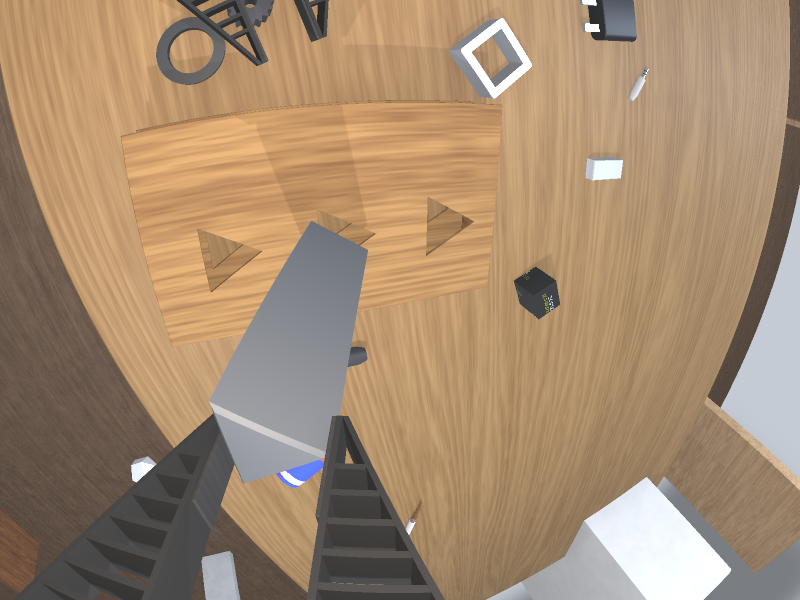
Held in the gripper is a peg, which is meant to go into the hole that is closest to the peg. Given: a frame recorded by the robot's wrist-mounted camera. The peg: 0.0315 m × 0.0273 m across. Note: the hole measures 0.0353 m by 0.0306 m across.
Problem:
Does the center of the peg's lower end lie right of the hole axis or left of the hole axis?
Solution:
Left

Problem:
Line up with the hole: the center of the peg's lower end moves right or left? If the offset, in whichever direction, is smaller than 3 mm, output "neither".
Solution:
Right

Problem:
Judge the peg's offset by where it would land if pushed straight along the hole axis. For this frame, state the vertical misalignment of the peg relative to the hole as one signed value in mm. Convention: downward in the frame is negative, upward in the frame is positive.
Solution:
-2.2 mm

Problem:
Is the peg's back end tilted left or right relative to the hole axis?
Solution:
Left

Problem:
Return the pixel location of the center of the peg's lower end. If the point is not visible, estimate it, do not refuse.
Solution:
[332, 249]

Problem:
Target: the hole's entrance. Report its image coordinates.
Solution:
[338, 239]

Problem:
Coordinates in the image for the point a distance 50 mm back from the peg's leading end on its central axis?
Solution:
[313, 298]

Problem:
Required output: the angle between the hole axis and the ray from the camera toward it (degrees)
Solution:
24 degrees

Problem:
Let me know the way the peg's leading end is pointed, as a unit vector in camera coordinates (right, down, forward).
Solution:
[0.00, -0.49, 0.87]

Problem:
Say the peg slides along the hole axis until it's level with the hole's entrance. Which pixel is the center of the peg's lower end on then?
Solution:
[329, 244]
